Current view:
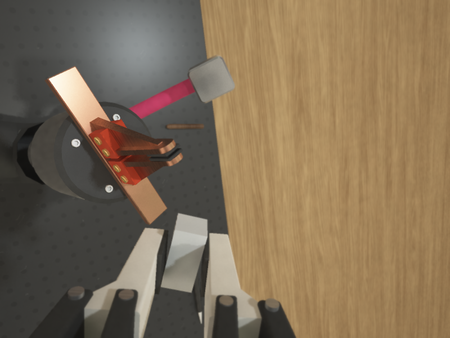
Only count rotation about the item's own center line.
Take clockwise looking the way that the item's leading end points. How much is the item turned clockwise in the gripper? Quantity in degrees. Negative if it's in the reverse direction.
9
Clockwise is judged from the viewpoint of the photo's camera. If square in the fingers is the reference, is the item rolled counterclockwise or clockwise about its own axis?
clockwise
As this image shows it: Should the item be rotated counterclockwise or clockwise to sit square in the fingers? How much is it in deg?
9 degrees counterclockwise
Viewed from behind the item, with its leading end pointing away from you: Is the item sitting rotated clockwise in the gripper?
yes
